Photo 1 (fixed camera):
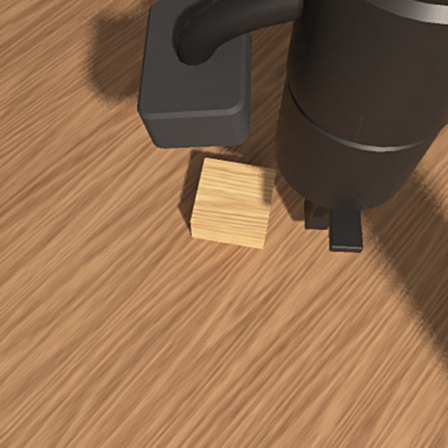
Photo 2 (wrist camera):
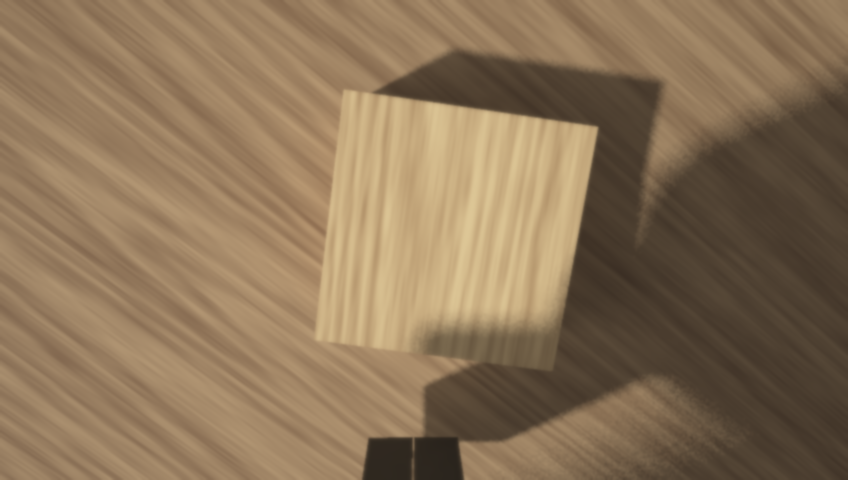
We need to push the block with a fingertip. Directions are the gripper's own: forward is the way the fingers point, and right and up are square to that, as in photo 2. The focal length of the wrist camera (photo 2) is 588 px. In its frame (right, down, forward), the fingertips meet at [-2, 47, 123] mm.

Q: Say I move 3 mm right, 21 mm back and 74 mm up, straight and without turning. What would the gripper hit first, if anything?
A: The block
